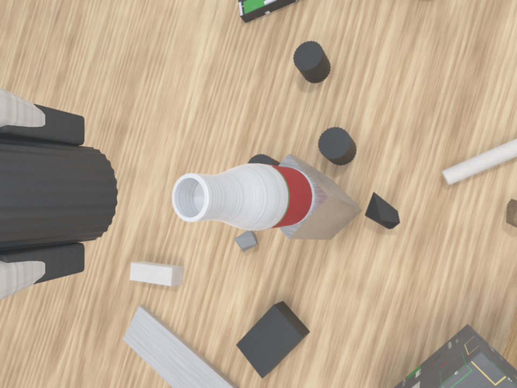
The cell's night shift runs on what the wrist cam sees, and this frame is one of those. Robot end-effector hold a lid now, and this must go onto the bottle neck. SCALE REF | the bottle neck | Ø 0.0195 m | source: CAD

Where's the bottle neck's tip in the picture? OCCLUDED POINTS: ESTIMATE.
(189, 197)
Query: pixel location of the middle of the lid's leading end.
(87, 194)
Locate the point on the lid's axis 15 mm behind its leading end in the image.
(31, 194)
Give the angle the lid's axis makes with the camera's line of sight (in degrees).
56.5
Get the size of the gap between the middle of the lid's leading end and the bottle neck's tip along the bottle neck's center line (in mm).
47.6
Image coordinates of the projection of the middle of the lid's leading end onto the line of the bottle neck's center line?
(76, 199)
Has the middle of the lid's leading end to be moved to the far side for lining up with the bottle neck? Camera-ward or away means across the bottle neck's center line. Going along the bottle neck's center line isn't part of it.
Yes
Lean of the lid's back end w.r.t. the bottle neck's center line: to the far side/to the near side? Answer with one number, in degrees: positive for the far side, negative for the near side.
0.0
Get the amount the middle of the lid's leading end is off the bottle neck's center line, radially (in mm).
5.4
